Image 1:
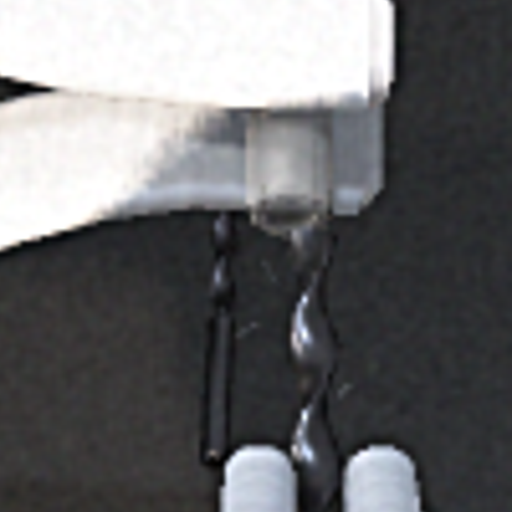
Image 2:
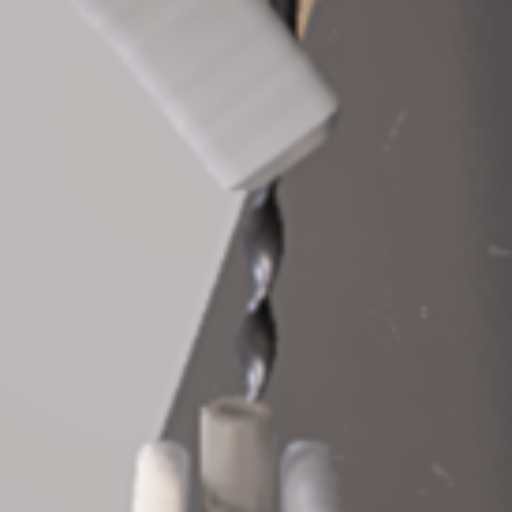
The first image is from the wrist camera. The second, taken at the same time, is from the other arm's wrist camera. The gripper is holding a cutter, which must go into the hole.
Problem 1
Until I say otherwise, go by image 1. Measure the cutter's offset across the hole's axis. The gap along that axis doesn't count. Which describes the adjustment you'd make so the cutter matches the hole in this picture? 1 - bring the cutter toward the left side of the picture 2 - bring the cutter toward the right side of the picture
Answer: 1

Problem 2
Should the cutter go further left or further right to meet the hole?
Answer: left

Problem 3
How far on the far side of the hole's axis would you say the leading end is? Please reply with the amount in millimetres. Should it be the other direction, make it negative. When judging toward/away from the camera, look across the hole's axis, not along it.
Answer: 1.6

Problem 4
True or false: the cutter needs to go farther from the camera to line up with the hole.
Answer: False

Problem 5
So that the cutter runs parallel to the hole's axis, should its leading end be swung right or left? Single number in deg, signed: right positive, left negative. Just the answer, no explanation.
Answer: 0.5

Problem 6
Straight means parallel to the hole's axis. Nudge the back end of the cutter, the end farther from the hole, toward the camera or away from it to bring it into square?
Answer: Toward the camera

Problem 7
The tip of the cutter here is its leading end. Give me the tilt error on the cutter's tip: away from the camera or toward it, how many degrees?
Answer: Toward the camera, 3.1°
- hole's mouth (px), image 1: (290, 215)
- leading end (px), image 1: (312, 234)
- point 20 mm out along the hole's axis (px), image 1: (290, 413)
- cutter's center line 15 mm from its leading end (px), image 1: (315, 384)
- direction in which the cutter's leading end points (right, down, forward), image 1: [-0.01, -0.79, 0.62]
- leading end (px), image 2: (252, 393)
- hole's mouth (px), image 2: (238, 408)
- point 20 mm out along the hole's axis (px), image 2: (240, 222)
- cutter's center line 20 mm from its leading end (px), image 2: (265, 209)
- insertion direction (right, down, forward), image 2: [0.00, 0.99, 0.16]
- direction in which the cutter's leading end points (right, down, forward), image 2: [-0.05, 0.99, 0.15]
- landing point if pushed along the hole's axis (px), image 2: (252, 402)
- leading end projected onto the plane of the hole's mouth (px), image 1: (312, 225)

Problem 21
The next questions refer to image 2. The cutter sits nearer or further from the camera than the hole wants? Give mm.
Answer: Further, 2.0 mm.

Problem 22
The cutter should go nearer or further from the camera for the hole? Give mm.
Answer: Nearer, 2.0 mm.
